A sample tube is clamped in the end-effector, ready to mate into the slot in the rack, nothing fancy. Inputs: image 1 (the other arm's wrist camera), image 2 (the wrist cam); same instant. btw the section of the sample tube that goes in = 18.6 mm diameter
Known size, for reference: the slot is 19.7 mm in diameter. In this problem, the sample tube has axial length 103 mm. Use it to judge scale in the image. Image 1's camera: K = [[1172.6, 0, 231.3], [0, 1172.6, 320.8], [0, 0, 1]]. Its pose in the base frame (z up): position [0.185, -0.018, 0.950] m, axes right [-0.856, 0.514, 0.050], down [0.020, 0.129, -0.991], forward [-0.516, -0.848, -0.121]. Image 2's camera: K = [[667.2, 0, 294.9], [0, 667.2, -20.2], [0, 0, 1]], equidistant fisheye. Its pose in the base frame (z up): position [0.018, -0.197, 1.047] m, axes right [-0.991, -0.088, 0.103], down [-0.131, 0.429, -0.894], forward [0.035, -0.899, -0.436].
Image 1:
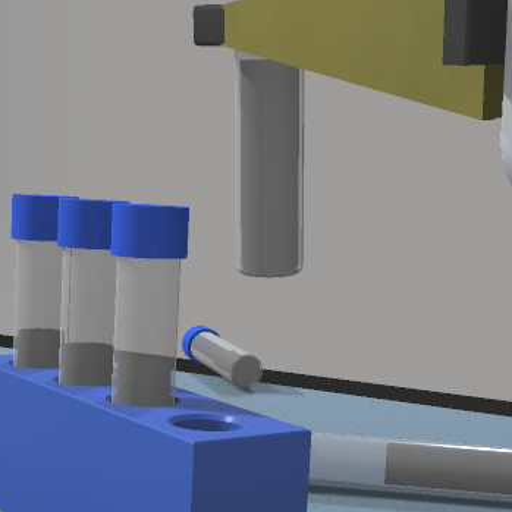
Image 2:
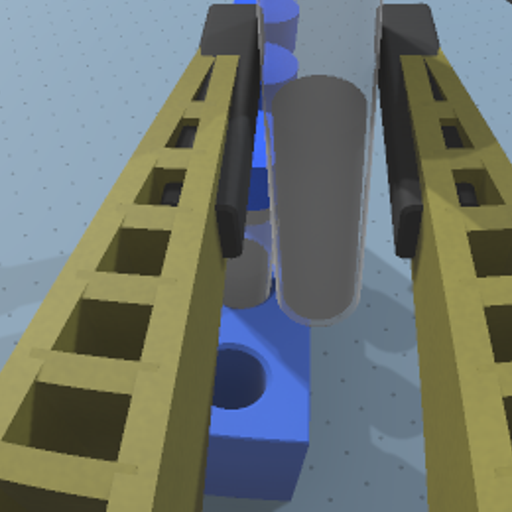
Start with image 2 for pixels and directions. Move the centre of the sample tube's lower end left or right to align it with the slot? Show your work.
Lower end at (318, 294), slot at (230, 376)
Gap along the axis ≈ 41.2 mm
Pushed straight in, it lands at (298, 382)
Its miss has a component of 68.4 px right
Scale that way ≈ 3.78 px/mm
Offset = 68.4 / 3.78 = 18.1 mm
Answer: Left
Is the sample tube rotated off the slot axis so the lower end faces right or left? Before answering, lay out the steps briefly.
Lower end at (318, 294)
50 mm back along its center line: (319, 135)
If it were straight, that would be at (353, 122)
The difference has a component of 33.2 px left
At about 5.76 px/mm, that's 33.2 / 5.76 = 5.8 mm
Its top leans asin(5.8 / 50) = 7° that way, so its lower end points right
Answer: Right
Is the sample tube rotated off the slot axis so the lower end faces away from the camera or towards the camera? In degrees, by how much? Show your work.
If it were straight, the sample tube would be seen about 38° from end-on
It's seen about 33° from end-on
Its top leans 38 - 33 = 5° towards the camera, so its lower end points away from the camera
Answer: Away, 5°
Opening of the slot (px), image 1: (207, 422)
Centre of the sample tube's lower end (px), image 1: (269, 271)
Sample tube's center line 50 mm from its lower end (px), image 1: (269, 87)
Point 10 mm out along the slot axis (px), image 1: (209, 386)
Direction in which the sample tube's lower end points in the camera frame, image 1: [0.01, 0.97, 0.25]
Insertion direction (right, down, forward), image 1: [-0.05, 0.99, 0.12]
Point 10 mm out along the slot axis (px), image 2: (231, 357)
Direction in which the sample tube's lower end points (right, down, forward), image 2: [0.02, 0.86, 0.50]
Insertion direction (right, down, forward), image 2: [-0.10, 0.89, 0.44]
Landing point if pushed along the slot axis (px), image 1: (261, 417)
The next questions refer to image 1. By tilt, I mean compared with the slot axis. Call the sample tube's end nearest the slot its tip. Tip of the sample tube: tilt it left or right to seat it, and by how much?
Left by 3°
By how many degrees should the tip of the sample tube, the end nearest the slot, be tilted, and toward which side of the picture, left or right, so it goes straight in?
3° to the left
